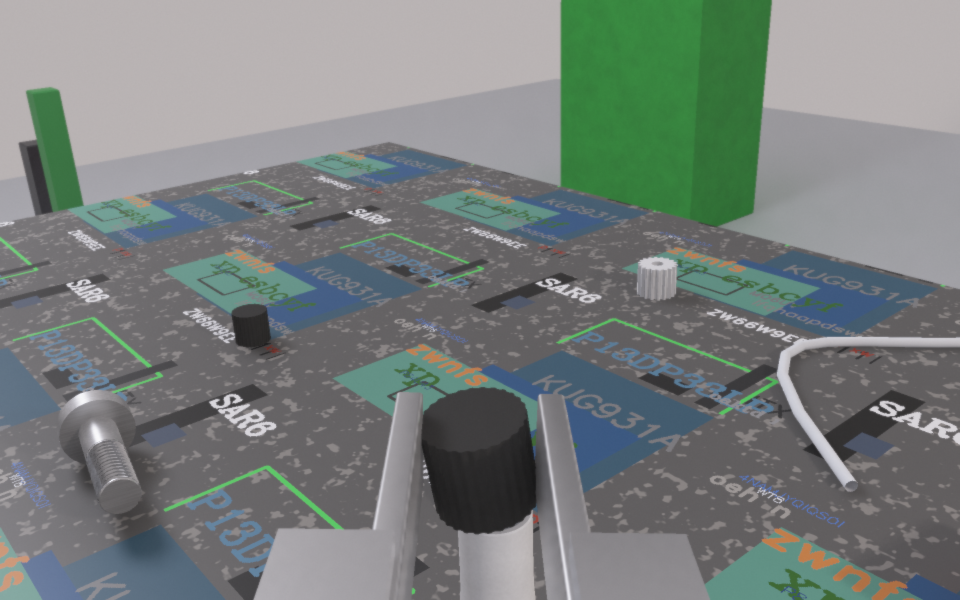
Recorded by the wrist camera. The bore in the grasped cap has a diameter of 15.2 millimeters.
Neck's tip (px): (494, 511)
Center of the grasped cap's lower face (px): (487, 497)
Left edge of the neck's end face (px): (457, 512)
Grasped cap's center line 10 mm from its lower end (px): (479, 453)
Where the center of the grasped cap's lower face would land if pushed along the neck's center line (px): (488, 521)

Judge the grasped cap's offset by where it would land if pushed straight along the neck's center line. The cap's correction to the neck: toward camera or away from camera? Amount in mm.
Away from camera, 2.9 mm.

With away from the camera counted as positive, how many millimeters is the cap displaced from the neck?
-2.9 mm

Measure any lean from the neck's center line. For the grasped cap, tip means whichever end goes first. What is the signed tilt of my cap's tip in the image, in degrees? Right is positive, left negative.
7°

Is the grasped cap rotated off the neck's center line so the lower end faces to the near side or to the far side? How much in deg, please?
5° to the far side

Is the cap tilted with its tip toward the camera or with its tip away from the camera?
It's tilted 5° with its tip away from the camera.
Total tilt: 8°
